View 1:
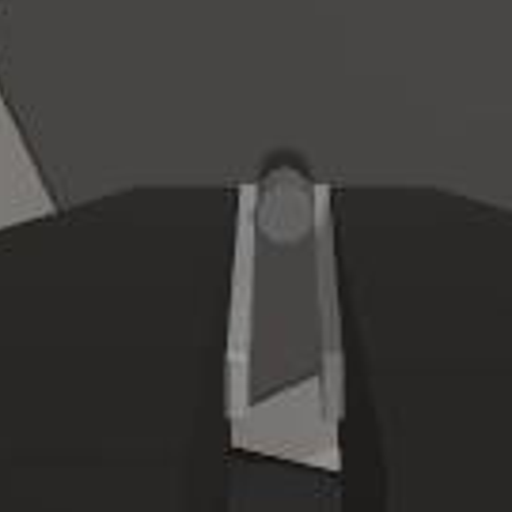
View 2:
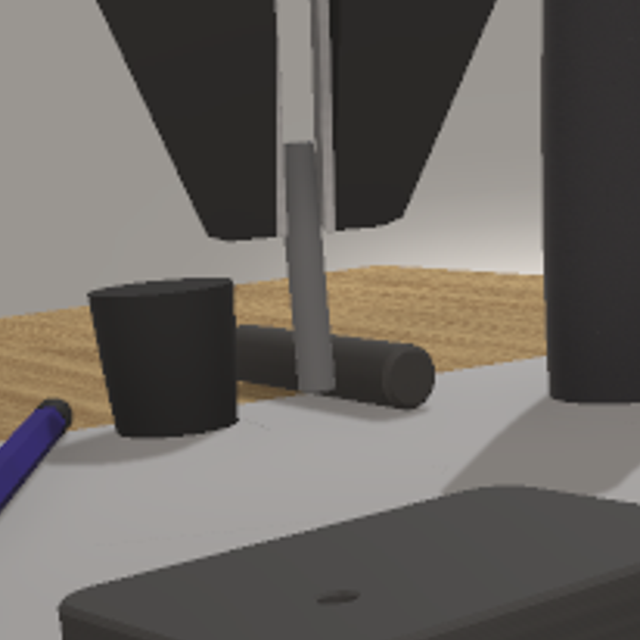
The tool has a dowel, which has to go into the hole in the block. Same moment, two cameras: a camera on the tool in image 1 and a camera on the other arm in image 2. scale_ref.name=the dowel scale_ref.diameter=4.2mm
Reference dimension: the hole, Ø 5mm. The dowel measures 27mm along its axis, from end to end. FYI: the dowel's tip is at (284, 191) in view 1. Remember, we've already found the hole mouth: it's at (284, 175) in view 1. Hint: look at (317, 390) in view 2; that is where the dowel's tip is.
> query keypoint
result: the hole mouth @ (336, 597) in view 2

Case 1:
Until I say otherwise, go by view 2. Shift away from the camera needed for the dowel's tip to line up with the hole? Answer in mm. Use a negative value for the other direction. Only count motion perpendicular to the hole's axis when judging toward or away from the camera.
+0.1
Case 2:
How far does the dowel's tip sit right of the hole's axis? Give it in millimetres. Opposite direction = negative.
0.0
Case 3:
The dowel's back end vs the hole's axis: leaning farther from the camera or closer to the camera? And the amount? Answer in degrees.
0°
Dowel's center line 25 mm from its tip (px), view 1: (284, 214)
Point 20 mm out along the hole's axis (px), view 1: (284, 187)
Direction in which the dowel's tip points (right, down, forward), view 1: [0.00, 0.02, 1.00]
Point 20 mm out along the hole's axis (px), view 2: (320, 427)
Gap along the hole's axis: 24.3 mm
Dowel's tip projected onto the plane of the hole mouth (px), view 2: (336, 597)
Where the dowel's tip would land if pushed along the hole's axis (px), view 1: (284, 176)
